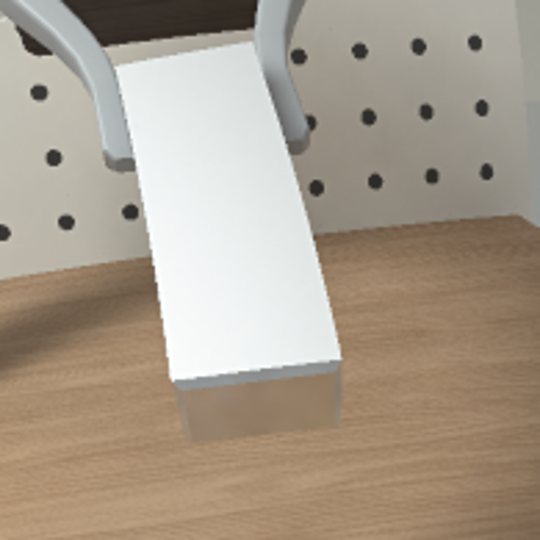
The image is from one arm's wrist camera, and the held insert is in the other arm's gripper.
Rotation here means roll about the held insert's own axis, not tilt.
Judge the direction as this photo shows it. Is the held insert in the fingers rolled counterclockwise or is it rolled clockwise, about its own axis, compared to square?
counterclockwise
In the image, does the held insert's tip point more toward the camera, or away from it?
toward
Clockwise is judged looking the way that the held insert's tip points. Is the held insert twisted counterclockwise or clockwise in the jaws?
clockwise
